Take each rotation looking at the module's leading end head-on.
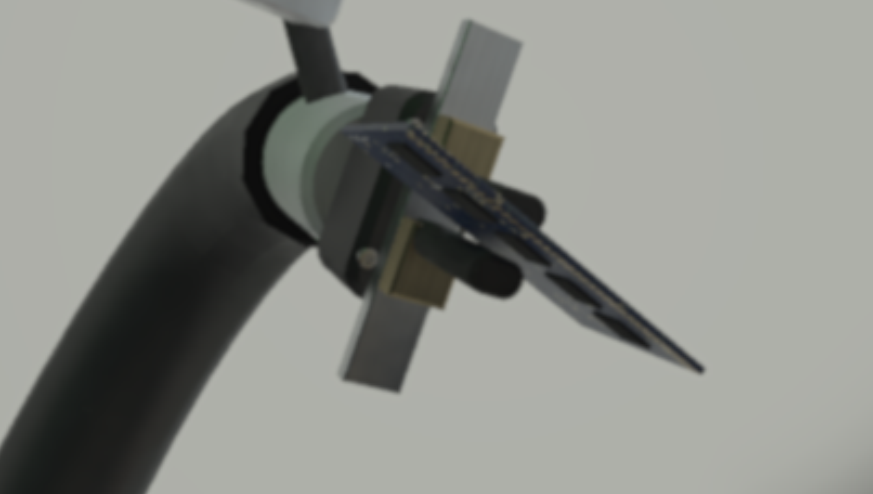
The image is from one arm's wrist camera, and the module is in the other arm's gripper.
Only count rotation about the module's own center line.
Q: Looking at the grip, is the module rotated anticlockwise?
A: No
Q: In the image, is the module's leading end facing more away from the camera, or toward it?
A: Toward
